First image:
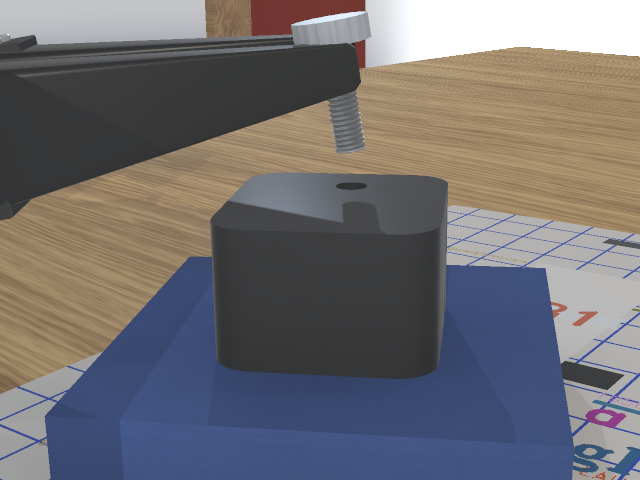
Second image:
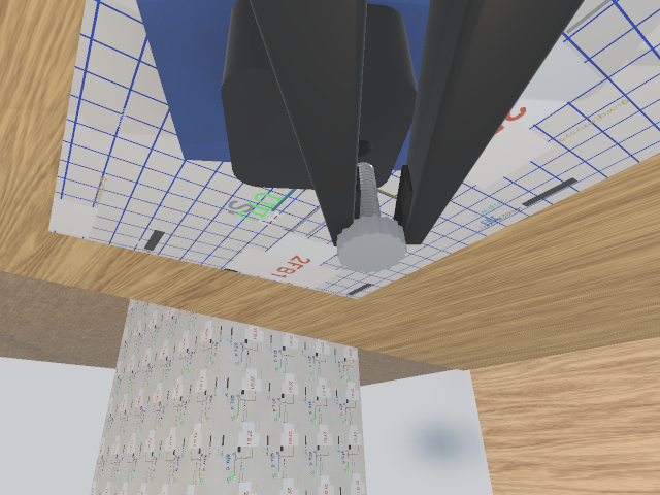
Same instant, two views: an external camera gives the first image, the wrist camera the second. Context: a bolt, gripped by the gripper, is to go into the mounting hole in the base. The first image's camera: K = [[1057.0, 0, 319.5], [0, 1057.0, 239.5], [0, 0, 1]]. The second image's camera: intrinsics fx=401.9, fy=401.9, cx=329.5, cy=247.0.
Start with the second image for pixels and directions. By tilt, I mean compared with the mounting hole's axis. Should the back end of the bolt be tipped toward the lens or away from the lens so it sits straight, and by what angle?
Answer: Away from the lens, 9°
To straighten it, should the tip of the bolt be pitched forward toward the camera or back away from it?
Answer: The tip should be pitched forward toward the camera.
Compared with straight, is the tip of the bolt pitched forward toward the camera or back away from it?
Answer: The tip is pitched back away from the camera.
